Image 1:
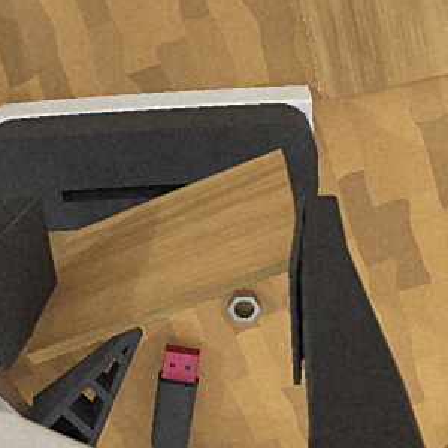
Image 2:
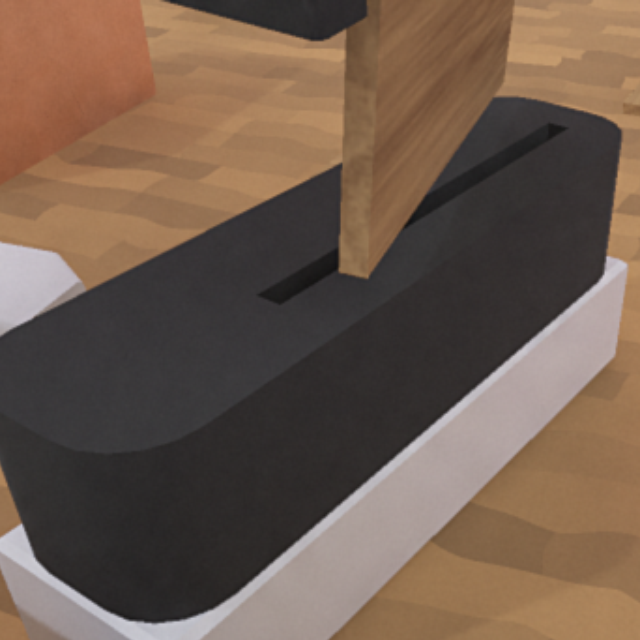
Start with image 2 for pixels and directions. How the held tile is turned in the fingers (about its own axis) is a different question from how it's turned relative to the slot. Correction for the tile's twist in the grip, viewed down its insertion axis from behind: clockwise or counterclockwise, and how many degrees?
Clockwise 19°

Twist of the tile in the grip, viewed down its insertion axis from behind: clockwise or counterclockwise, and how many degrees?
Counterclockwise 19°

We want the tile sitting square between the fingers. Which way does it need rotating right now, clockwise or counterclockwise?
It needs rotating clockwise, by 19°.

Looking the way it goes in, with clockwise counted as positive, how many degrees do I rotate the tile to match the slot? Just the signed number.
+19

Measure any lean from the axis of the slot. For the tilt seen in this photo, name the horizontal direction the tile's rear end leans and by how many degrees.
Right, 5°
